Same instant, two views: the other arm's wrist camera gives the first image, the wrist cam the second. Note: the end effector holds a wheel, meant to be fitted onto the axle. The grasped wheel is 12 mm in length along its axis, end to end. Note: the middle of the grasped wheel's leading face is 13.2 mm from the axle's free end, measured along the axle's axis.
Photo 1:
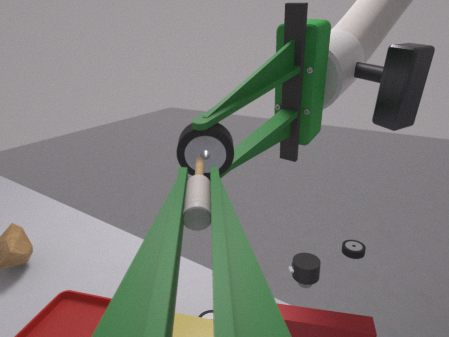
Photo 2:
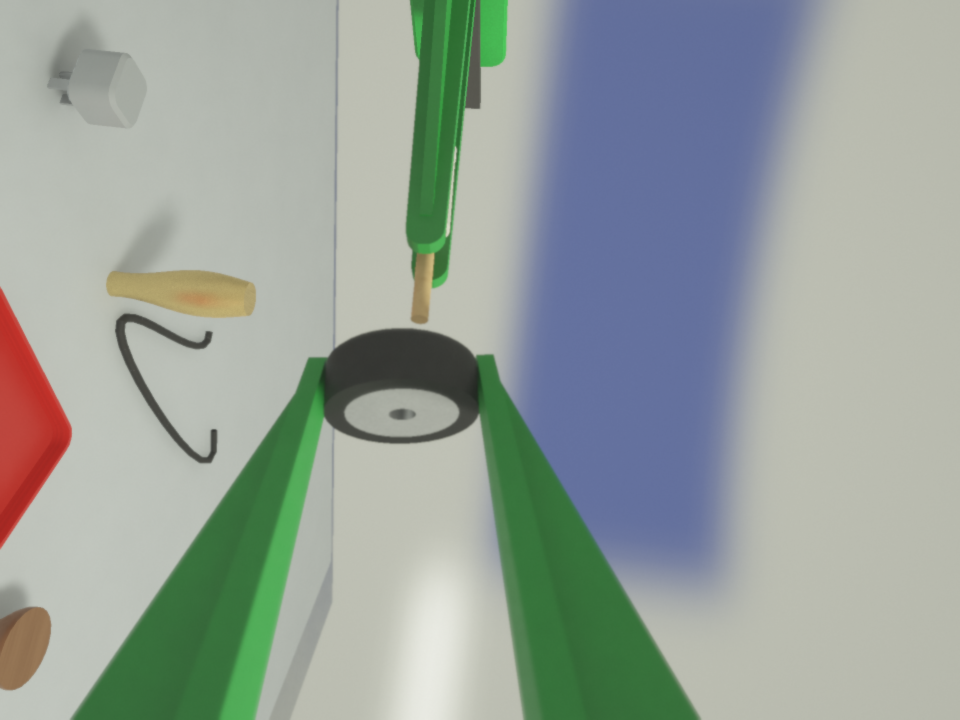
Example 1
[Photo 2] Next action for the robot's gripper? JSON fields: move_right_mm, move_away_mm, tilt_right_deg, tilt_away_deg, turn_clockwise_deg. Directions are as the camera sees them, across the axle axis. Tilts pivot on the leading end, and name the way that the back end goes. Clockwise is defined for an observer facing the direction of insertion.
{"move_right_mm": 2.8, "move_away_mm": 2.4, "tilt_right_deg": -5, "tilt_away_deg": 2, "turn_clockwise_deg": 0}
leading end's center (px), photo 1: (205, 155)
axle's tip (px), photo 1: (199, 161)
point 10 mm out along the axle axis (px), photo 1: (200, 153)
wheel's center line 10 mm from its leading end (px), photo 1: (205, 146)
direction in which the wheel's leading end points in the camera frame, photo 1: [0.03, 0.51, -0.86]
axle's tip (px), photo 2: (419, 319)
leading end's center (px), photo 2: (402, 364)
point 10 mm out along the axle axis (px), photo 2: (415, 358)
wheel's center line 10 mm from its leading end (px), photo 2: (402, 406)
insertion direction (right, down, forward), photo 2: [0.04, -0.88, 0.47]
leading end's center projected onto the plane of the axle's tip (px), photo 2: (407, 312)
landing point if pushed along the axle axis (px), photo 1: (205, 165)
